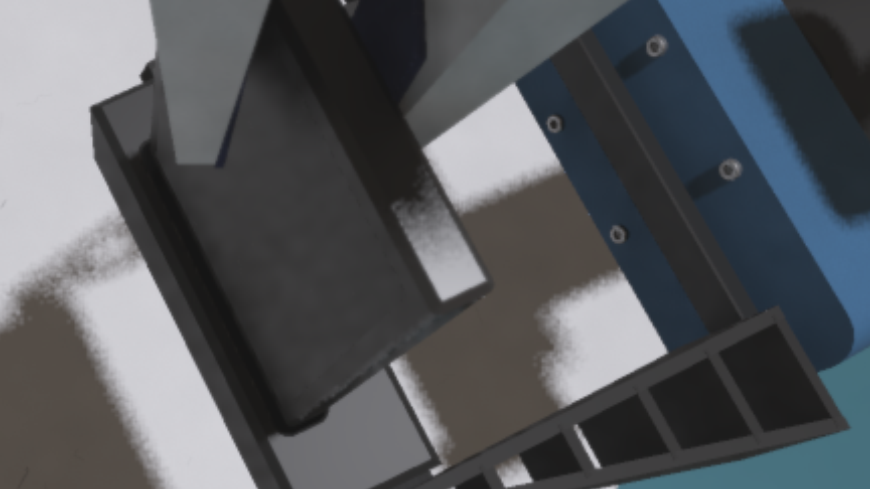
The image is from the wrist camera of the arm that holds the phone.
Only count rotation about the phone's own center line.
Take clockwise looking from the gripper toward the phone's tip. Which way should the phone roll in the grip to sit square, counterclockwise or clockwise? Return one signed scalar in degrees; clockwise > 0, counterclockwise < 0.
25
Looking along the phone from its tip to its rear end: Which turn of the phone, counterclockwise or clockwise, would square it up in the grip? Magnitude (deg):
Counterclockwise, 25 degrees
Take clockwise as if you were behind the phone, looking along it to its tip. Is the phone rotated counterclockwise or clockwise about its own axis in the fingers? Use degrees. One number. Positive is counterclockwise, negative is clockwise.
25
